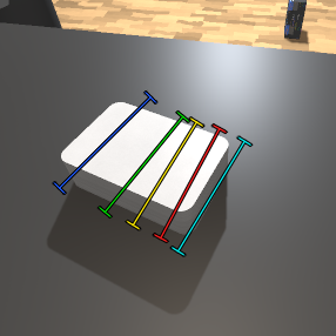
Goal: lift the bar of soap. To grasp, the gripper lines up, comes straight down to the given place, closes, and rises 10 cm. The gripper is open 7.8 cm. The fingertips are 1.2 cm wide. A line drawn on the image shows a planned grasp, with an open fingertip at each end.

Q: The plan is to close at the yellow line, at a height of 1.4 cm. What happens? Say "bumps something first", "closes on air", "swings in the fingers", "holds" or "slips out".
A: holds
